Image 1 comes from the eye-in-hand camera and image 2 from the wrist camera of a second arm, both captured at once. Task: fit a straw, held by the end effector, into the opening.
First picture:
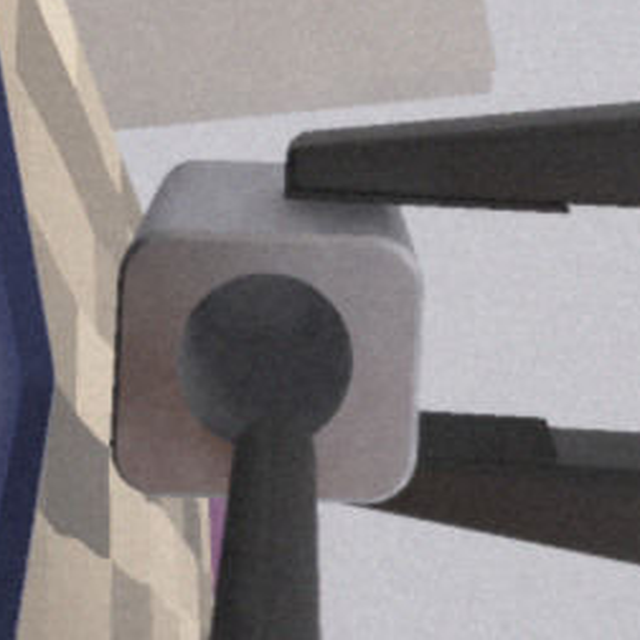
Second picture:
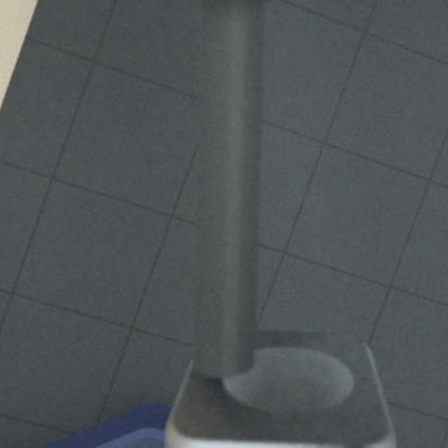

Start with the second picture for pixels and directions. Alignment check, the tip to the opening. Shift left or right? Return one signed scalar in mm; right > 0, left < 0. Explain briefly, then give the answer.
Tip at (223, 362), opening at (288, 376)
Gap along the axis ≈ 2.4 mm
Pushed straight in, it lands at (223, 379)
Its miss has a component of 64.8 px left
Scale that way ≈ 7.35 px/mm
Offset = 64.8 / 7.35 = 8.8 mm
Answer: 8.8
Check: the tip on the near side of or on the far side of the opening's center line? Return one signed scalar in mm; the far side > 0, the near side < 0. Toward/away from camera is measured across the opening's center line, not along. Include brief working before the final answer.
The second picture: tip at (223, 362), opening at (288, 376)
The first picture: tip at (274, 459), opening at (264, 361)
Let g be the gap along the axis, d the offset away from the second picture's camera, and s the offset to the right in the second picture
s ≈ -8.8 mm
In the second picture it looks 1.4 mm out along the axis: 0.89 g + 0.45 d + 0.03 s = 1.4
In the first picture it looks 1.8 mm across the axis (right is positive): -1.0 d - 0.09 s = 1.8
Solving: g = 2.4 mm, d = -1.0 mm
Answer: -1.0
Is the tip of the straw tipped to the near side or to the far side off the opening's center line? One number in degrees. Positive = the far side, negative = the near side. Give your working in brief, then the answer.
If it were straight, the straw would be seen about 64° from end-on
It's seen about 64° from end-on
Its rear end leans 64 - 64 = 0°
Answer: 0
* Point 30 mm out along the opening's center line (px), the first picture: (253, 500)
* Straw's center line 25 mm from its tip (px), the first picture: (267, 597)
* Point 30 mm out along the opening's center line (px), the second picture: (295, 158)
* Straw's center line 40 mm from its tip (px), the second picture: (231, 64)
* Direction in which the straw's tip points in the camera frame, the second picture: [-0.03, 1.00, 0.03]
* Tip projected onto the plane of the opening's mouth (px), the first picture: (275, 448)
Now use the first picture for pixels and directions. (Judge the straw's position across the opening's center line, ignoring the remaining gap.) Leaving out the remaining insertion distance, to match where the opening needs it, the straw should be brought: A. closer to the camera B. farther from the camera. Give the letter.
A
